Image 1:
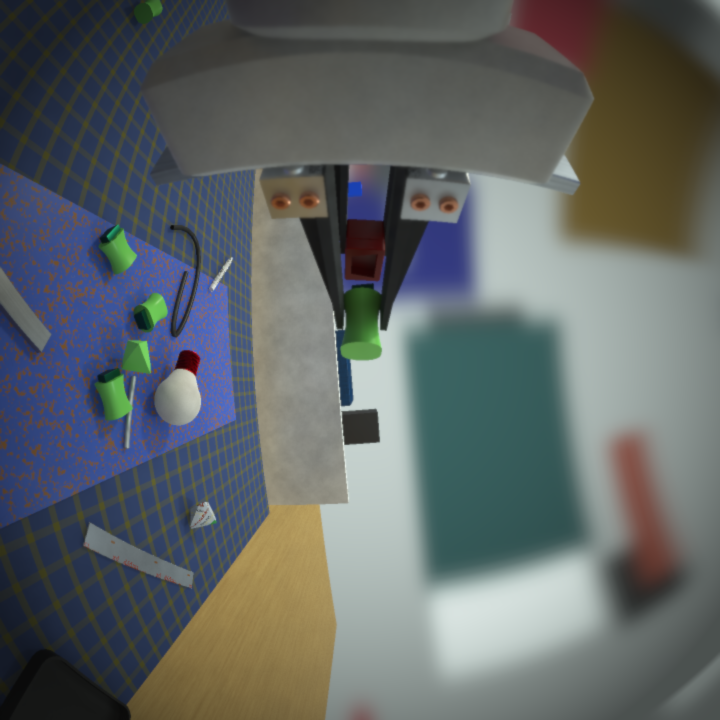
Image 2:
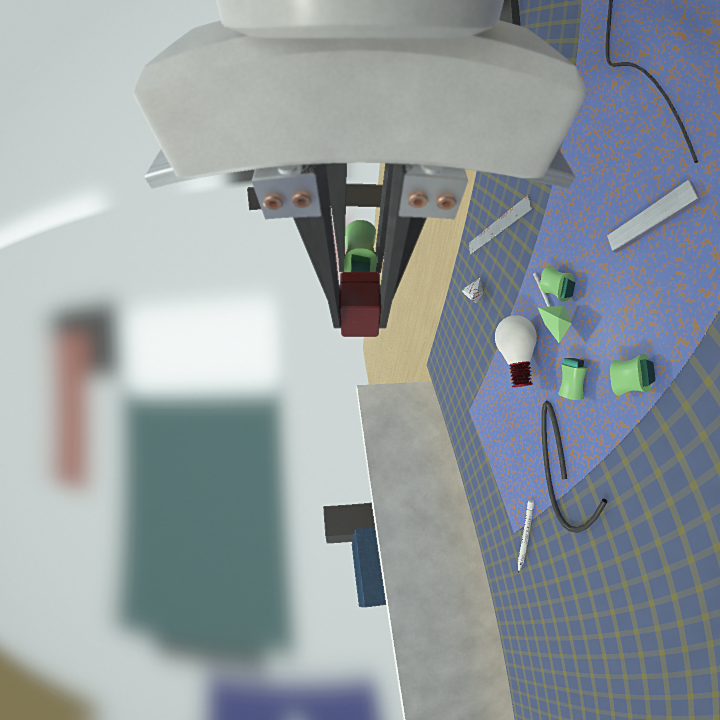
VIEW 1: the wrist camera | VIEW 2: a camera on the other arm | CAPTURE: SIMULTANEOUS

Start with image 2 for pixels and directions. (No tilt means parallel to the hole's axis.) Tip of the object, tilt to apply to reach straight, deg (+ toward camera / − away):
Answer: -3°

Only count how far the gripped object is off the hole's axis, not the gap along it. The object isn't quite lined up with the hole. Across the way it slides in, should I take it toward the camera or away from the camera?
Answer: toward

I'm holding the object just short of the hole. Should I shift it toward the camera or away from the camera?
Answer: I should shift it toward the camera.

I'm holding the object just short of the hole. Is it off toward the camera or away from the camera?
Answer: It's off away from the camera.
